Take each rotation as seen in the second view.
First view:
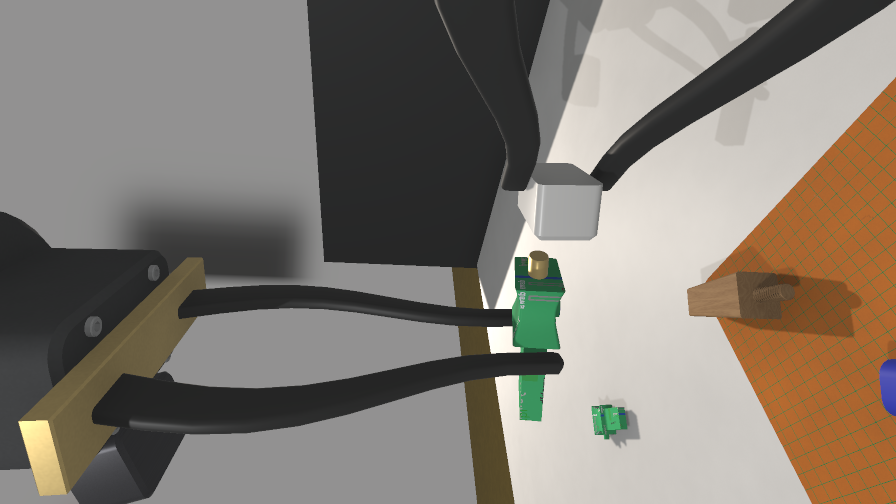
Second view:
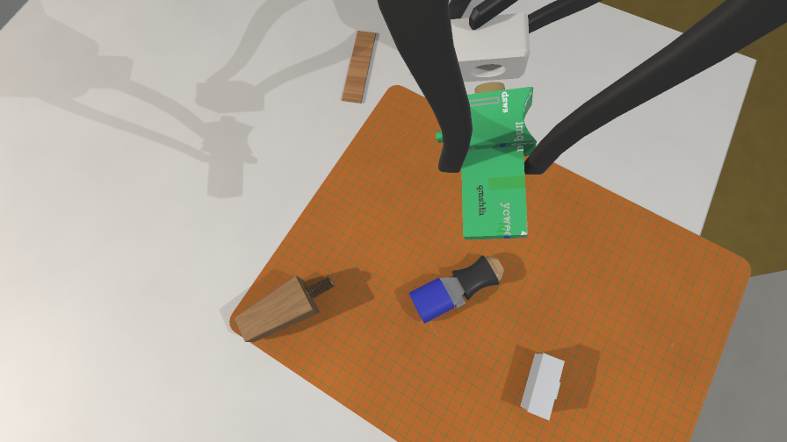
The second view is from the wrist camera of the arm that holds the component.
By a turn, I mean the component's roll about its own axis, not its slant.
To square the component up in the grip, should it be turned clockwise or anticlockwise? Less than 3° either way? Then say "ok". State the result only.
clockwise

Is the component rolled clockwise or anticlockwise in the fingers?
anticlockwise

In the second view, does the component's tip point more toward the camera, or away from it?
away
